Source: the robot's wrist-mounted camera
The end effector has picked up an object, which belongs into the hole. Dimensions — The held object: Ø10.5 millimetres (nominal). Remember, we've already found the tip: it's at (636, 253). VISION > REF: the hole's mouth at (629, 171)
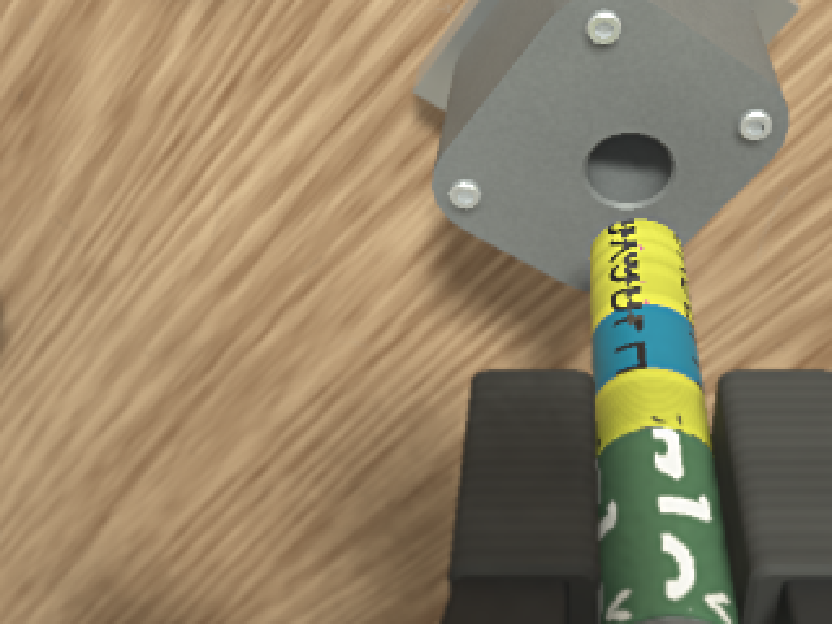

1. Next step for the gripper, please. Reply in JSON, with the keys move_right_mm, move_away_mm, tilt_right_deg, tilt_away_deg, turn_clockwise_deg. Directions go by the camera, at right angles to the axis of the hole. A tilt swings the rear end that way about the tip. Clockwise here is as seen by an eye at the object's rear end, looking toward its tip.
{"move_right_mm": 0.0, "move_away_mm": 0.1, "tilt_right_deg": 0, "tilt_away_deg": 0, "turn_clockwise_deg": 0}
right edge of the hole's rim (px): (672, 168)
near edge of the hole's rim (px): (626, 136)
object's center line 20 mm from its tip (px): (648, 394)
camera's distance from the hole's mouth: 12.0 cm
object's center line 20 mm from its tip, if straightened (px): (648, 395)
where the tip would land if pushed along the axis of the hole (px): (629, 171)
